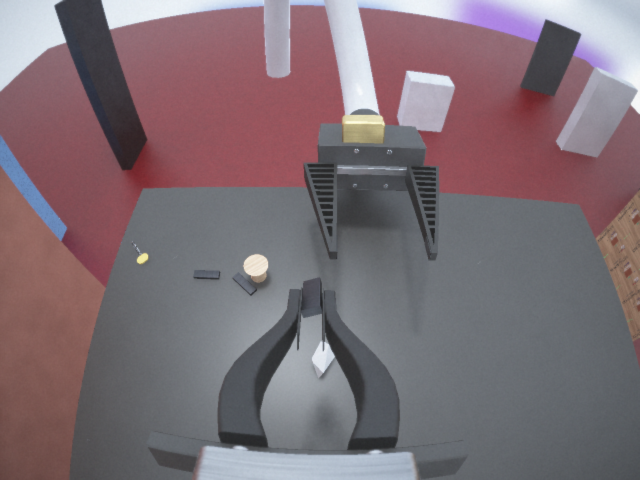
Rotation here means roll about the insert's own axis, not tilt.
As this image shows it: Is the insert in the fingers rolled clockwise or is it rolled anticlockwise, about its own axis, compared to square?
anticlockwise
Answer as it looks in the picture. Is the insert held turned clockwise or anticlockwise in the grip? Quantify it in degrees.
anticlockwise, 18°
